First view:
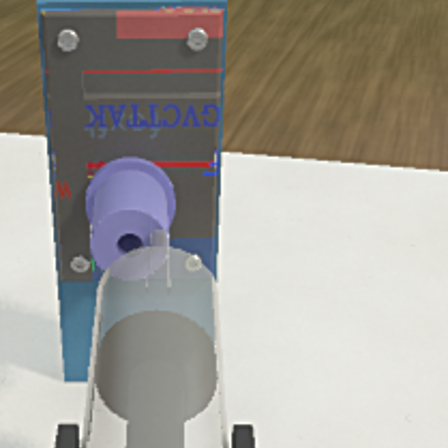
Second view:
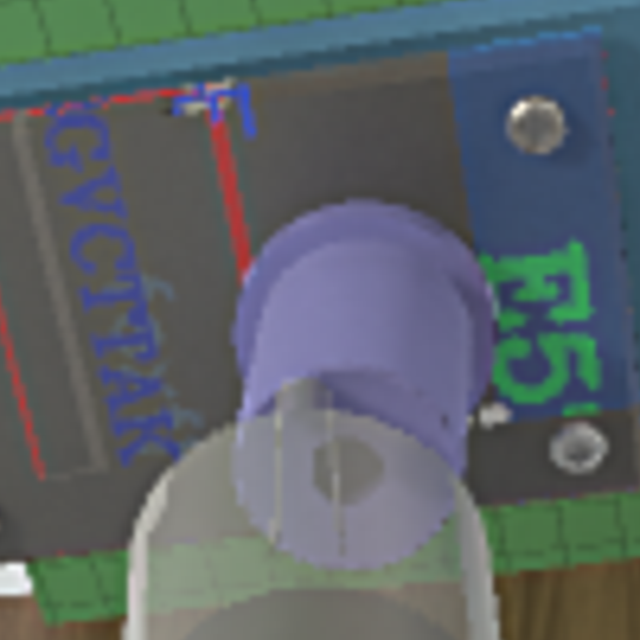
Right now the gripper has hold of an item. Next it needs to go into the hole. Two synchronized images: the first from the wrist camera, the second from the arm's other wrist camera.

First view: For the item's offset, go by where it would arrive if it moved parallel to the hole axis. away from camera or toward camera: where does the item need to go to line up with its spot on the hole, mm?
away from camera, 2.1 mm
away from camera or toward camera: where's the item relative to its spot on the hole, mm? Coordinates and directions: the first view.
toward camera, 2.1 mm
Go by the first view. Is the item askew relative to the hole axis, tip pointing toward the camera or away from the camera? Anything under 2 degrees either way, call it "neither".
toward
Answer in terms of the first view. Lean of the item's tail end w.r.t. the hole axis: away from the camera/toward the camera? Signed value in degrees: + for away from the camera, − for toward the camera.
5
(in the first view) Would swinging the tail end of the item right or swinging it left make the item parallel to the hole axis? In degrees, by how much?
right, 1 degree
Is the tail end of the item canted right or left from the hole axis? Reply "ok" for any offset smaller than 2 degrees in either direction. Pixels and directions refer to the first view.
ok
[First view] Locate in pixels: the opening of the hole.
[129, 245]
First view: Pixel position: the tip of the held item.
[159, 237]
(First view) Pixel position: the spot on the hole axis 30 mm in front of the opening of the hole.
[128, 313]
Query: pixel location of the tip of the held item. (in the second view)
[303, 400]
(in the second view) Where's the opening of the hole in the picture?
[346, 471]
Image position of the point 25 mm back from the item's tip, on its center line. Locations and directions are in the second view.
[309, 578]
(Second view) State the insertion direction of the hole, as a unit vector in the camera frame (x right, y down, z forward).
[0.07, -0.61, 0.79]
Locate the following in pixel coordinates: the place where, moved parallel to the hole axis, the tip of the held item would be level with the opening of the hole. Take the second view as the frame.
[304, 398]
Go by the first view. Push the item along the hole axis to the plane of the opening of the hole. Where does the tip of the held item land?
[158, 236]
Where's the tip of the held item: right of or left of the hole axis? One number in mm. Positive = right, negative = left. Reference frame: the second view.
-3.9
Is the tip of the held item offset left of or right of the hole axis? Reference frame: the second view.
left
